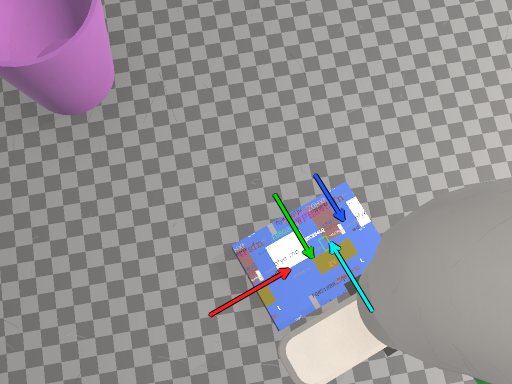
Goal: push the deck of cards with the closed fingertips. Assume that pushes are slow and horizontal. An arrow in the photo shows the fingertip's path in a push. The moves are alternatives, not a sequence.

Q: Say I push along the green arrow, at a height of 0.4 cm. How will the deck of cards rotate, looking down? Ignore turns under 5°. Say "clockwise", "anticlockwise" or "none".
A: none

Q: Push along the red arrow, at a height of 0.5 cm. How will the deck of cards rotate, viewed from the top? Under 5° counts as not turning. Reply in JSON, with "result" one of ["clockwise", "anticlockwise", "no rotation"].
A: {"result": "no rotation"}
